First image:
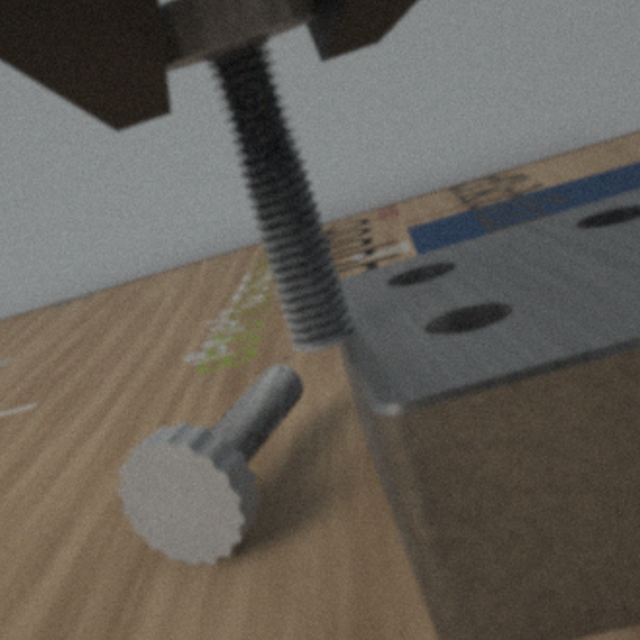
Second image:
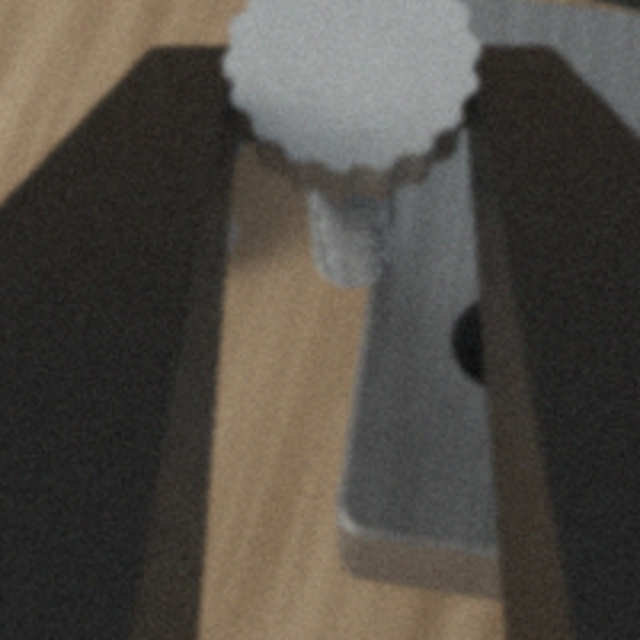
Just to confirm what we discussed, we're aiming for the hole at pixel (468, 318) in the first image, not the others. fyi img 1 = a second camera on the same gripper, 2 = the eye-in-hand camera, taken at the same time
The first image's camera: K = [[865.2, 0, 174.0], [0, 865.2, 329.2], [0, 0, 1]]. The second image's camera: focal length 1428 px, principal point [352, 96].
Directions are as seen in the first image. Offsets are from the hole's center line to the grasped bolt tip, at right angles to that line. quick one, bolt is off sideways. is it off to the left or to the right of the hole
to the left
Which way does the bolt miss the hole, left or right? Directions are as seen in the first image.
left
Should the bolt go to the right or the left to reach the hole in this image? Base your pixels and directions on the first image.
The right
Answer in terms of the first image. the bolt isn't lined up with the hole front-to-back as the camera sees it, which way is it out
back, away from the camera
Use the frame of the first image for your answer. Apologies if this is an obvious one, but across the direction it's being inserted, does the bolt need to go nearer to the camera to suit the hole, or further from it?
nearer
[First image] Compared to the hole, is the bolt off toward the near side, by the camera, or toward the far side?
Toward the far side, 5.6 mm.
